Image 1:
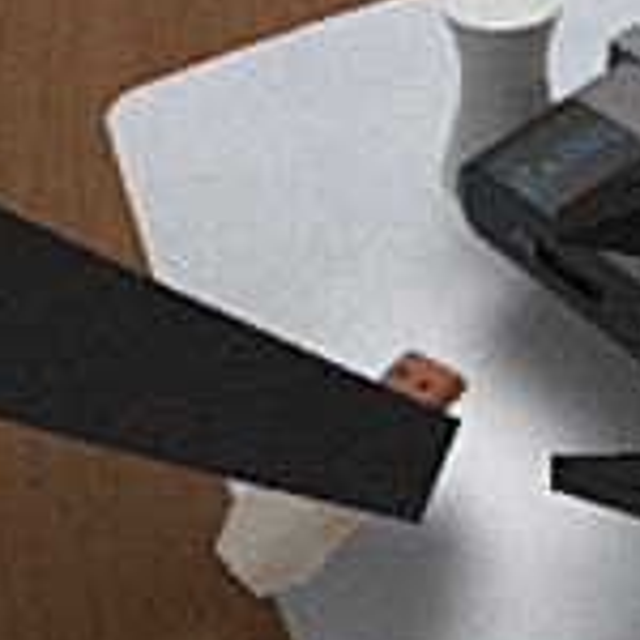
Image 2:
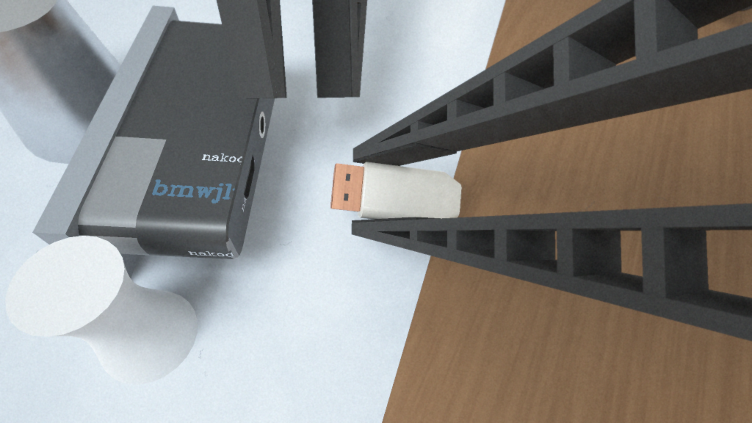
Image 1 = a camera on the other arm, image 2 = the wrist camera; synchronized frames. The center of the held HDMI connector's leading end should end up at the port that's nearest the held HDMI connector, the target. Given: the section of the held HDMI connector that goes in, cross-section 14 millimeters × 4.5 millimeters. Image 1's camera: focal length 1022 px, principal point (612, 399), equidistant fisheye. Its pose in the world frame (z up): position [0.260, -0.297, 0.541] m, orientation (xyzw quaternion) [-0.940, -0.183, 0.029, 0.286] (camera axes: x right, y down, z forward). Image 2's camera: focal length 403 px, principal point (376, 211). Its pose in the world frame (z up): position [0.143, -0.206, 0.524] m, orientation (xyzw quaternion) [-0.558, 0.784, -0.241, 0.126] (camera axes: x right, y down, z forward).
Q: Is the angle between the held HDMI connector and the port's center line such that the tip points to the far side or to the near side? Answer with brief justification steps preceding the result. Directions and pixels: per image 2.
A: Tip at (332, 186)
30 mm back along its center line: (424, 197)
If it were straight, that would be at (428, 192)
The difference has a component of 2.1 px to the far side
At about 0.54 px/mm, that's 2.1 / 0.54 = 3.9 mm
Its back end leans asin(3.9 / 30) = 7° that way, so its tip points to the near side
=> near side
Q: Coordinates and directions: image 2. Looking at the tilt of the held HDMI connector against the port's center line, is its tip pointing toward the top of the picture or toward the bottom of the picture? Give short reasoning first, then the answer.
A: Tip at (332, 186)
30 mm back along its center line: (424, 197)
If it were straight, that would be at (428, 192)
The difference has a component of 5.4 px toward the bottom of the picture
At about 3.13 px/mm, that's 5.4 / 3.13 = 1.7 mm
Its back end leans asin(1.7 / 30) = 3° that way, so its tip points toward the top of the picture
=> up
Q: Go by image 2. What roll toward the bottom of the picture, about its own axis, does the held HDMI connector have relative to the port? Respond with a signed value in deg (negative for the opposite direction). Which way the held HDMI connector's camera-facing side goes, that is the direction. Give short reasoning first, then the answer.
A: Across its tip, its midline runs from (330, 208) to (334, 164)
Matched to the port, that would run from (331, 205) to (333, 168)
So it's rolled about 28° toward the bottom of the picture
=> 28
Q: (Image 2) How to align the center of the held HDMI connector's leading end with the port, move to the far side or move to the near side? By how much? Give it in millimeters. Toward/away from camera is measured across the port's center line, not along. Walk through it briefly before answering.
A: Image 2: tip at (332, 186), port at (249, 178)
Image 1: tip at (441, 370), port at (567, 273)
Let g be the gap along the axis, d the offset away from image 2's camera, and s the offset downward in image 2
s ≈ 1.0 mm
In image 2 it looks 24.6 mm out along the axis: 0.97 g + 0.25 d = 24.6
In image 1 it looks -0.1 mm across the axis (down is positive): 0.91 d - 0.42 s = -0.1
Solving: g = 25.3 mm, d = 0.4 mm
=> near side, 0.4 mm
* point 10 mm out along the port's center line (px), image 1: (520, 309)
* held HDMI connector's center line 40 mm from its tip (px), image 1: (243, 566)
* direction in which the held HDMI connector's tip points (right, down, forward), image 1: [0.66, -0.68, 0.32]
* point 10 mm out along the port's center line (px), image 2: (282, 180)
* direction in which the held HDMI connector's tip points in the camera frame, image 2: [-0.98, -0.10, -0.18]
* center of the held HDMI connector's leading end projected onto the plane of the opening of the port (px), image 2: (250, 181)
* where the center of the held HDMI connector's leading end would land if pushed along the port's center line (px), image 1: (564, 274)
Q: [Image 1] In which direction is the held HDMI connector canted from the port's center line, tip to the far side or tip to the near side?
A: near side
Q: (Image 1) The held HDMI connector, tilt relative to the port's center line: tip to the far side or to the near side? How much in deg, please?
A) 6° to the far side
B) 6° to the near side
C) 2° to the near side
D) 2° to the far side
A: B
